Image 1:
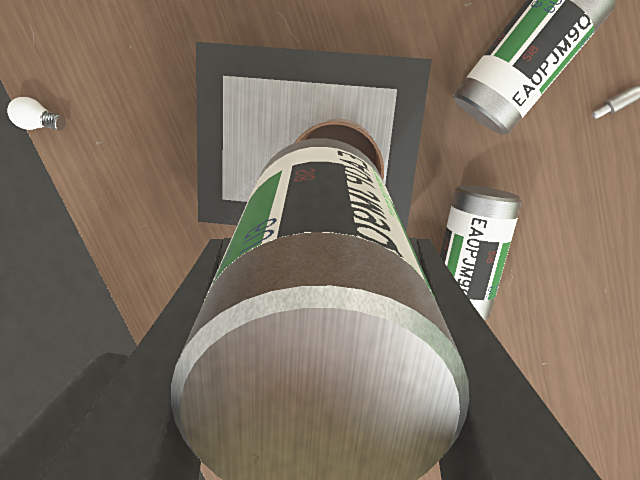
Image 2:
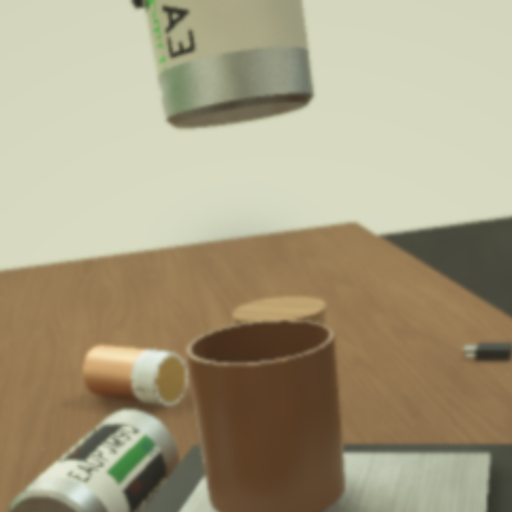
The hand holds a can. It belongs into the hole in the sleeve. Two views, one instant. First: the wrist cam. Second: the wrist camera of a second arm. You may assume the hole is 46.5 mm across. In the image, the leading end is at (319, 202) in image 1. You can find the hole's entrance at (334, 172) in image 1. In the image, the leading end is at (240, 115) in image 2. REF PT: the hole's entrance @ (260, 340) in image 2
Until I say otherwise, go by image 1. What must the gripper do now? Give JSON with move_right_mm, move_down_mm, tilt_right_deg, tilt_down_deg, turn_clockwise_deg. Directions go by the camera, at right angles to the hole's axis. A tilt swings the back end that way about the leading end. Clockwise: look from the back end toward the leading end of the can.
{"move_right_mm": 1.9, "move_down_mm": -0.2, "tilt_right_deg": -4, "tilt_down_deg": -8, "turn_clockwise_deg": 0}
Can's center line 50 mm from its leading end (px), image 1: (319, 277)
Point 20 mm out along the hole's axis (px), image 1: (332, 179)
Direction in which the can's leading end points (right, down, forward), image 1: [0.00, -0.44, 0.90]
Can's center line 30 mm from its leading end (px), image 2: (223, 3)
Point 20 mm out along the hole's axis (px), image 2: (253, 280)
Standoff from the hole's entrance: 68.4 mm
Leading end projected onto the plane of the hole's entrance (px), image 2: (265, 340)
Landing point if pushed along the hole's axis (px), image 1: (330, 173)
